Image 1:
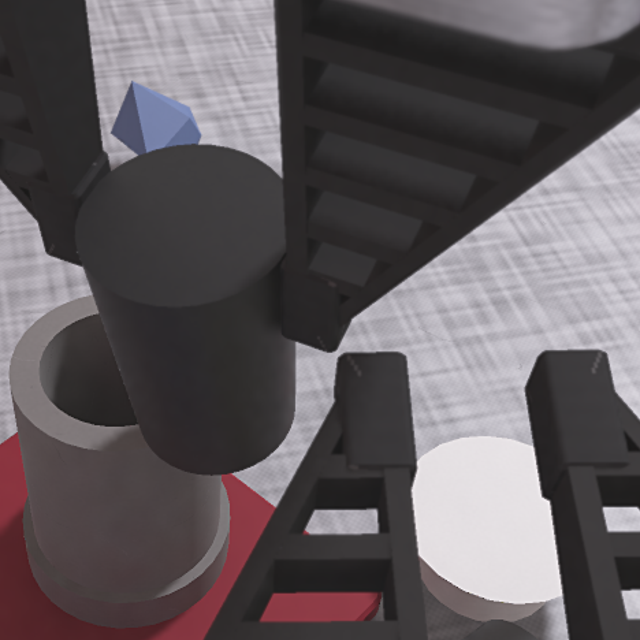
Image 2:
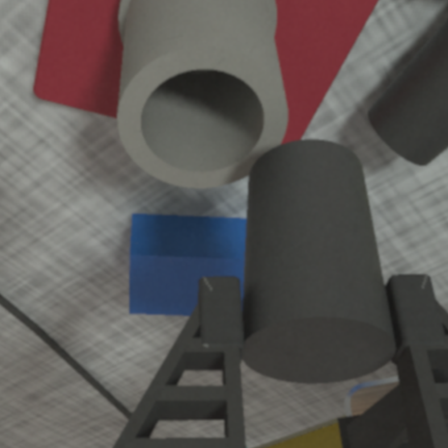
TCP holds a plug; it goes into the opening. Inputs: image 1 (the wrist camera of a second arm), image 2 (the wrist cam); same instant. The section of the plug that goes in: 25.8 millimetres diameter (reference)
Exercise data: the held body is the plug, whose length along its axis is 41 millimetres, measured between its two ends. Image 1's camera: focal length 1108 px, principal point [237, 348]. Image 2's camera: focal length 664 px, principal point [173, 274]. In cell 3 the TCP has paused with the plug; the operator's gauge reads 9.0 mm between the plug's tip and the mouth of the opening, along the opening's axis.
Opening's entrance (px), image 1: [118, 366]
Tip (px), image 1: [216, 406]
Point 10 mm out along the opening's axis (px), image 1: [115, 324]
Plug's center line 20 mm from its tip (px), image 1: [202, 326]
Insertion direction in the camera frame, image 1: [-0.04, 0.69, 0.72]
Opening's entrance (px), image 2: [202, 124]
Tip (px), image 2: [304, 178]
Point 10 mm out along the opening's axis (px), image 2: [203, 153]
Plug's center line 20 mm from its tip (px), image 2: [310, 256]
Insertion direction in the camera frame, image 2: [0.00, -0.75, 0.66]
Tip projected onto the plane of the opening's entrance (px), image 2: [299, 152]
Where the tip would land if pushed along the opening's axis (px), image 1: [215, 444]
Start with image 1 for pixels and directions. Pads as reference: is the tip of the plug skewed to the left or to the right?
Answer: Right
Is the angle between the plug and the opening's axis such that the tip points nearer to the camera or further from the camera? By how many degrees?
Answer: Further, 6°
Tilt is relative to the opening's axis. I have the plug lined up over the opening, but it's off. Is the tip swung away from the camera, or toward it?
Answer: Away from the camera.
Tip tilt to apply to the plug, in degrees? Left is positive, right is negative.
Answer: +7°
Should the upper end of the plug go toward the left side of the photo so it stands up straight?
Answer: No
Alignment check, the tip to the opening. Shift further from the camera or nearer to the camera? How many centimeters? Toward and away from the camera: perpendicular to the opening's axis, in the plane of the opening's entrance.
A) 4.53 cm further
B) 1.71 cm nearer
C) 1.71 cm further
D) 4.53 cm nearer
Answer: C
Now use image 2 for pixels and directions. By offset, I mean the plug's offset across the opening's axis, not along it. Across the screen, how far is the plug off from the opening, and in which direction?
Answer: 20.1 mm to the right
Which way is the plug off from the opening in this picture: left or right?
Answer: right
